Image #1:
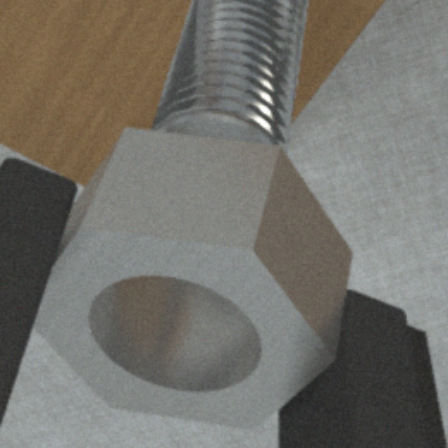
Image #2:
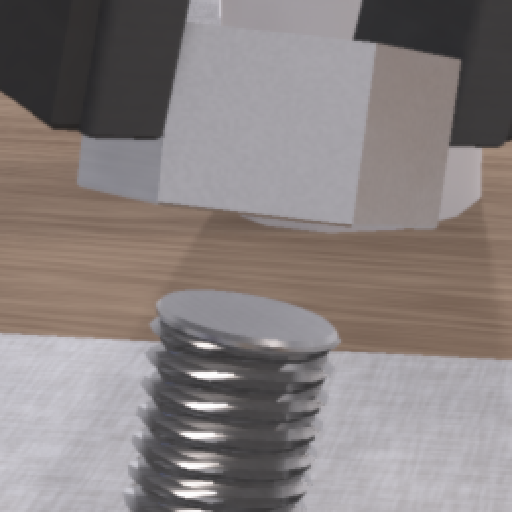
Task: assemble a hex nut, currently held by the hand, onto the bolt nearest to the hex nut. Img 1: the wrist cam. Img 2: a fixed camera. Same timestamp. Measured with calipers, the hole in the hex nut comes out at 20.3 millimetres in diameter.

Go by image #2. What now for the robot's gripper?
Tilt the hex nut's rear end 3.0° right and 7.7° closer to the camera, pivoting on its leading end. Shift the hex nut 1 mm right and 1 mm farther from the camera. Then push it straight on.
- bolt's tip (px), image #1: [212, 174]
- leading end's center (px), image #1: [207, 231]
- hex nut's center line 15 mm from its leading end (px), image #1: [178, 323]
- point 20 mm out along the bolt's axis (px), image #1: [189, 273]
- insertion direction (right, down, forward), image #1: [0.08, -0.56, 0.83]
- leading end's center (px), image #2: [256, 208]
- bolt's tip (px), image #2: [247, 314]
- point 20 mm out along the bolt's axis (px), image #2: [281, 123]
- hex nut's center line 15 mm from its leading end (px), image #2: [274, 58]
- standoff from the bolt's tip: 11 mm
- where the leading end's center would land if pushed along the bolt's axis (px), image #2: [238, 314]
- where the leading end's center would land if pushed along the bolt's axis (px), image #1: [219, 178]
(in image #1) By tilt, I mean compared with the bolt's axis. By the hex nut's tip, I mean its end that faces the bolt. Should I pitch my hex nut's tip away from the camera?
Yes.
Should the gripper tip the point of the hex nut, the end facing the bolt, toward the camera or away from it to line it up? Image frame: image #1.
Away from it
